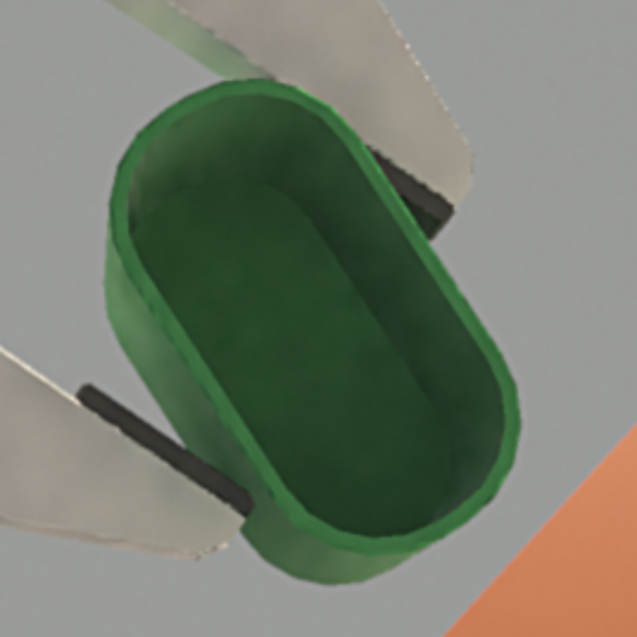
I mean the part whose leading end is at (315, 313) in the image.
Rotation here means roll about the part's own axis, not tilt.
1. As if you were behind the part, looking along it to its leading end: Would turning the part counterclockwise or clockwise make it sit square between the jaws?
Clockwise
